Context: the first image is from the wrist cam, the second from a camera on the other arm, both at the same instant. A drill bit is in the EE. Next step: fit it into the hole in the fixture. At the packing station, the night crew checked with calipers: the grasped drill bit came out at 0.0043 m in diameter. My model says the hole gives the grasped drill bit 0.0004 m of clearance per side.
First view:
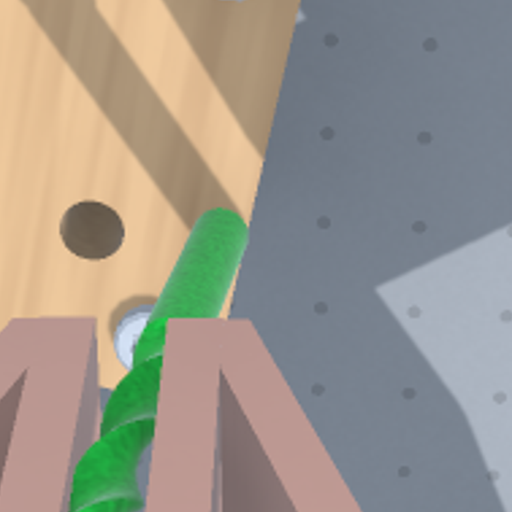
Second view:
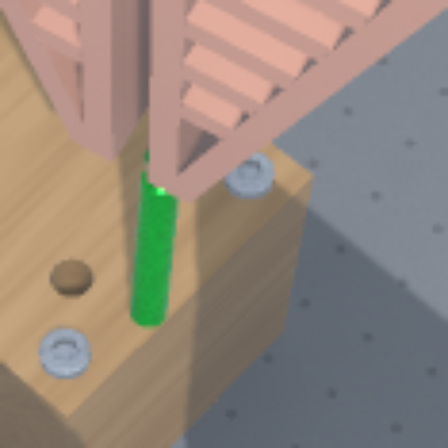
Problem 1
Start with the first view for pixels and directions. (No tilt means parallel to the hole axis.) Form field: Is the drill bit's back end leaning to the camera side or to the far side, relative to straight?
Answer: The back end leans 5.3° to the camera side.

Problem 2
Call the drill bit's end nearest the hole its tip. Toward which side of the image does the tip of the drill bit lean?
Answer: Right

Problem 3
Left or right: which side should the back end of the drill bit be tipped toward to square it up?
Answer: Right

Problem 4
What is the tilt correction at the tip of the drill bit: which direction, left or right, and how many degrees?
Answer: Left, 4.3°

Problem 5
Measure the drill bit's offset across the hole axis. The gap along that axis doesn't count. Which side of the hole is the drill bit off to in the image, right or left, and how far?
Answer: Right, 9.8 mm

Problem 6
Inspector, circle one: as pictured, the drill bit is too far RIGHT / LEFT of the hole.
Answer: Right

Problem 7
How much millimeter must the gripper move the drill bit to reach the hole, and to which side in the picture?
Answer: 9.8 mm to the left
